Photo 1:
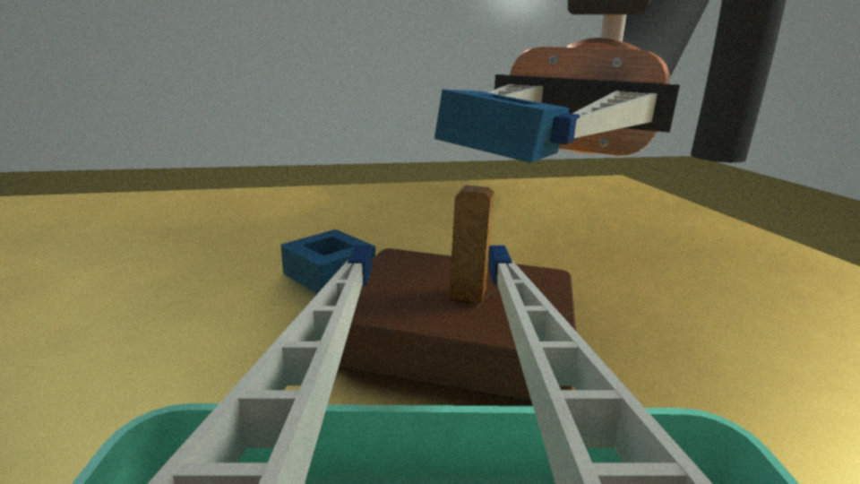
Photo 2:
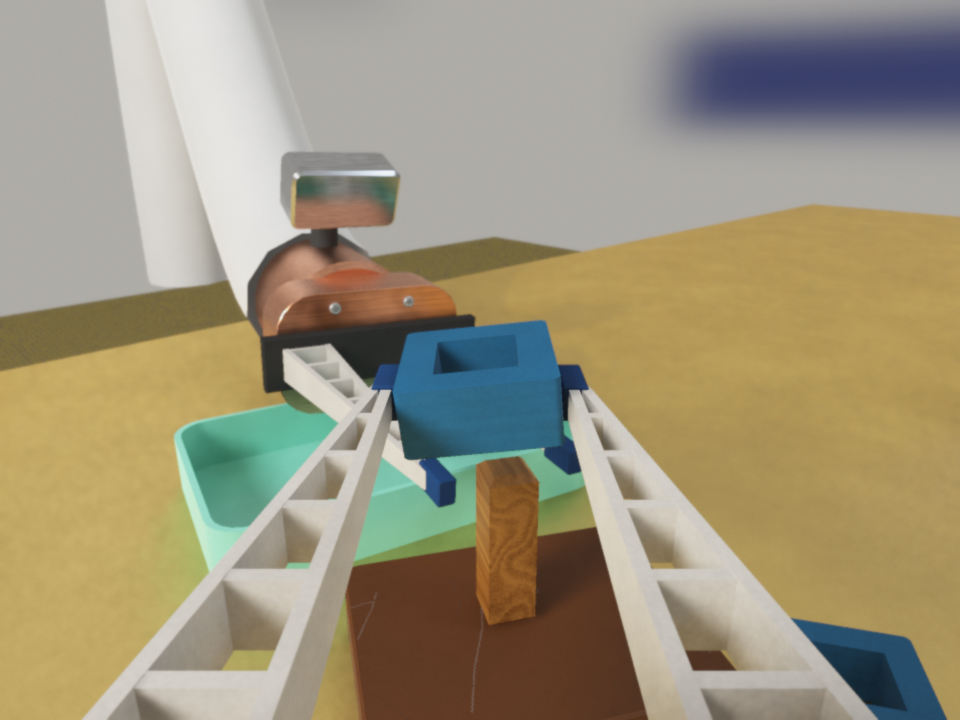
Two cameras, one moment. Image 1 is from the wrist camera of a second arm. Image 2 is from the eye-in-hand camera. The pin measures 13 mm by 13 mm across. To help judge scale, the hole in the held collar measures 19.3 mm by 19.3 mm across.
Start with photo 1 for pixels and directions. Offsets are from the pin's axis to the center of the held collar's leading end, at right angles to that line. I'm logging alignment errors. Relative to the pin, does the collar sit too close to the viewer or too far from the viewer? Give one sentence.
It sits too far from the viewer.
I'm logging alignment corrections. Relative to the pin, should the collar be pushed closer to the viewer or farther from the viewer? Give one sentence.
It should be pushed closer to the viewer.
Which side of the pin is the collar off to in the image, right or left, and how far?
Right, 7.1 mm
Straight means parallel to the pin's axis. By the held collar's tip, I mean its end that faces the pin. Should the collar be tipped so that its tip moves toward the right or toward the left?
Its tip should move toward the right.
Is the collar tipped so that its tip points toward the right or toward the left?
Its tip points toward the left.
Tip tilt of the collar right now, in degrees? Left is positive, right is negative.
+7°
